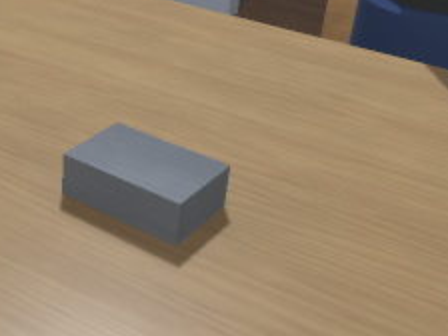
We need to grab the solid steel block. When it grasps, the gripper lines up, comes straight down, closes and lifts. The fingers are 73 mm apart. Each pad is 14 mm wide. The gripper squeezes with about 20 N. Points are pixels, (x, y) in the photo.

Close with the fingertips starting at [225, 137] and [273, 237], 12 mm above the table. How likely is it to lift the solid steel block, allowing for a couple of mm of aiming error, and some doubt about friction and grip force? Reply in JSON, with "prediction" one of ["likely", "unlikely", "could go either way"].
{"prediction": "unlikely"}
